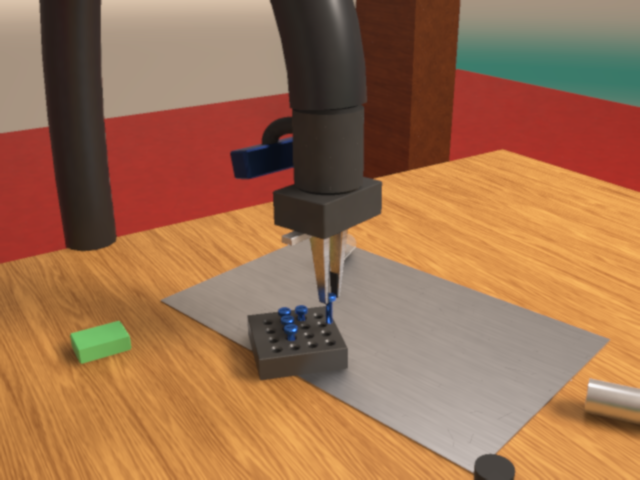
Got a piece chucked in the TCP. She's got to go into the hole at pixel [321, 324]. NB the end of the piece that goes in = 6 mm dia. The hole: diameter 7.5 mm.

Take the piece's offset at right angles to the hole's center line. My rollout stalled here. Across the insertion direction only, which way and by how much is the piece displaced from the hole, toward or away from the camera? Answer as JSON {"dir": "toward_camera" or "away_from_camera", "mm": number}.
{"dir": "toward_camera", "mm": 11.5}
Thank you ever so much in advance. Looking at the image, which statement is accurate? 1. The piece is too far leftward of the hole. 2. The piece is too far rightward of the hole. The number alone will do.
2
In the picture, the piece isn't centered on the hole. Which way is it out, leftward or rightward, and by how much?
Rightward, 6.3 mm
